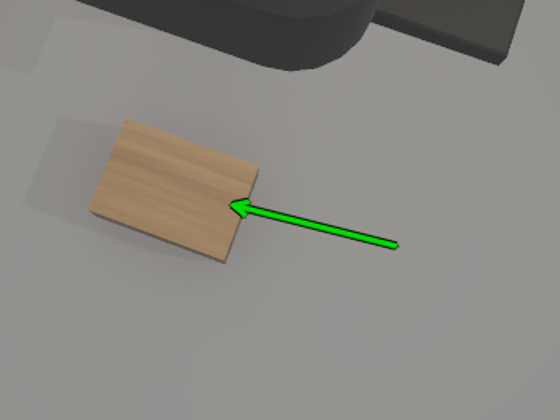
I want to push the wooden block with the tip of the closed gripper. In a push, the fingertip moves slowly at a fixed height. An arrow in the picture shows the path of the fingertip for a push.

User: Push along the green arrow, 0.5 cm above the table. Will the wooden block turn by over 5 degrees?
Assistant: No.
